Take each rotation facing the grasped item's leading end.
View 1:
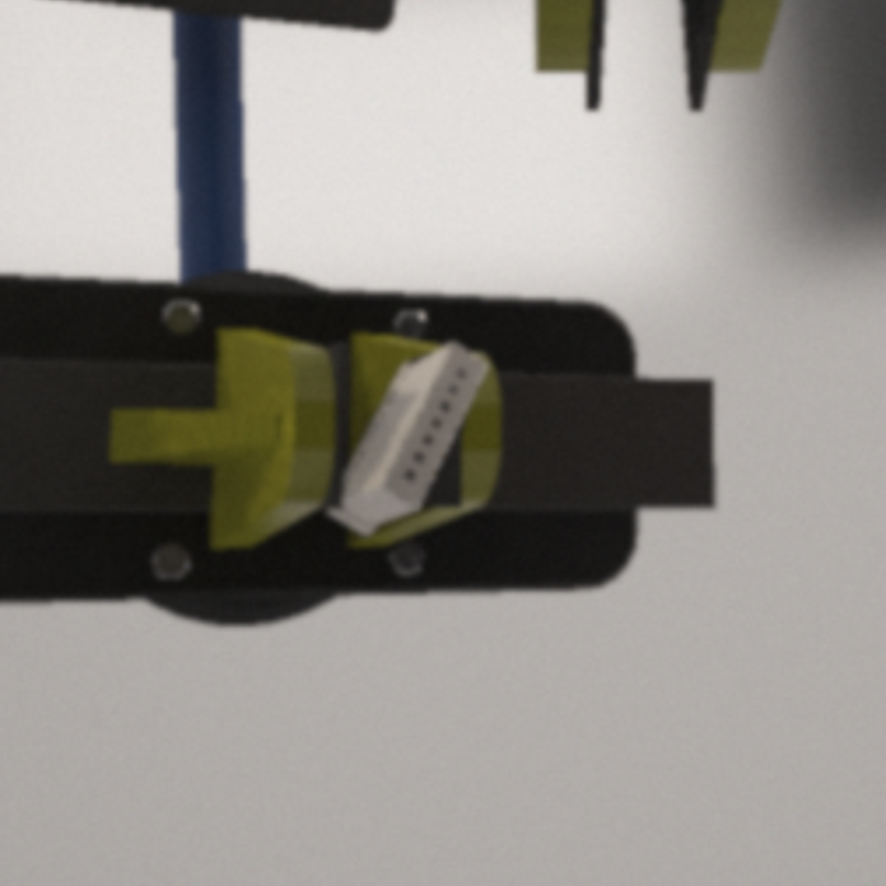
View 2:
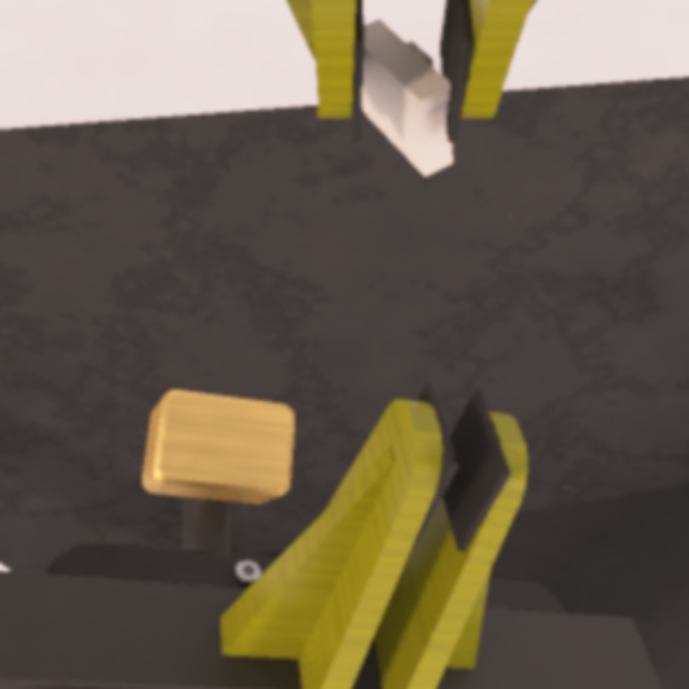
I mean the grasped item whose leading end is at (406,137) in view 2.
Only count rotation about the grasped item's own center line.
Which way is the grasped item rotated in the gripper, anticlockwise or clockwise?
clockwise

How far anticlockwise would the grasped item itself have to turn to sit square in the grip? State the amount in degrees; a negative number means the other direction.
+29
